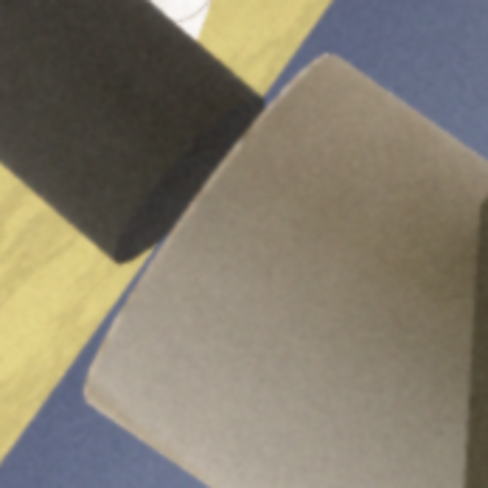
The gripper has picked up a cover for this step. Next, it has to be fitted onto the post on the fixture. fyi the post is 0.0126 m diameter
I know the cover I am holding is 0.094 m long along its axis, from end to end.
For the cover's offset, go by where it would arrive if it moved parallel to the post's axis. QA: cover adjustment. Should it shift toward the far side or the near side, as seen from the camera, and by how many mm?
Far side, 2.2 mm

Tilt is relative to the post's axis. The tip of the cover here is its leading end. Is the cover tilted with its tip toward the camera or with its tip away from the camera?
It's tilted 4° with its tip toward the camera.

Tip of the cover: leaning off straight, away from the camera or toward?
Toward

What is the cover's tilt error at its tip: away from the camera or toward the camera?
The tip is off by 4° toward the camera.

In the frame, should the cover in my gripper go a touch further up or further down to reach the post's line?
up

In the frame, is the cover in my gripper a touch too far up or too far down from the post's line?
down

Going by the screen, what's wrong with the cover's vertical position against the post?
It's low

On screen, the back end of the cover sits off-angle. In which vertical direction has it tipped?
Up

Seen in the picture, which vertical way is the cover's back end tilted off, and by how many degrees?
Up, 6°

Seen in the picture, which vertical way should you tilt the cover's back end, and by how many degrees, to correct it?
Down, 6°
